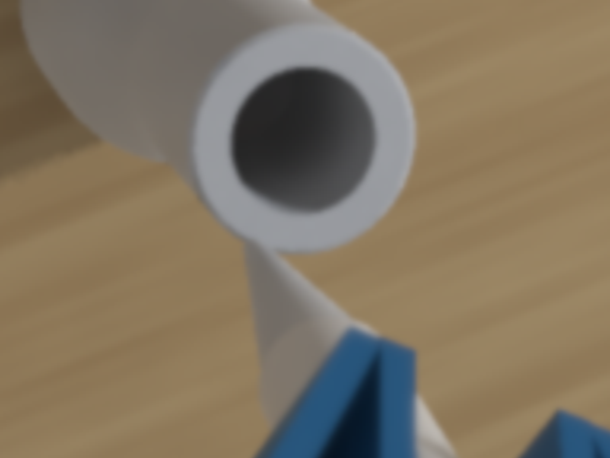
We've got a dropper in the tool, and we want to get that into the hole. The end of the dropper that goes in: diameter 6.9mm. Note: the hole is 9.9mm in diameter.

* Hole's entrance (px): (303, 140)
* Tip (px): (253, 248)
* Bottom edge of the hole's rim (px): (303, 214)
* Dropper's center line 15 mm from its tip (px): (294, 322)
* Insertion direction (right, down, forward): [-0.24, -0.05, 0.97]
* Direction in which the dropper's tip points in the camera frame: [-0.19, -0.11, 0.98]
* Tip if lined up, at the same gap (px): (316, 152)

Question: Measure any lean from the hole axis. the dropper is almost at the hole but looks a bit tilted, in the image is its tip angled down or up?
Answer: its tip is angled up.

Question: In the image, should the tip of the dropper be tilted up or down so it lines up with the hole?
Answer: down

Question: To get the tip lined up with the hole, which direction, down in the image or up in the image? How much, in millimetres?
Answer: 6.0 mm up

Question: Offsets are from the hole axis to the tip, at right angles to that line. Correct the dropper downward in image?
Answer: No

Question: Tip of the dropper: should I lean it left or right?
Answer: Left.

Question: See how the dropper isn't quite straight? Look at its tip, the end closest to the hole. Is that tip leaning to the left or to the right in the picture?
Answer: Right
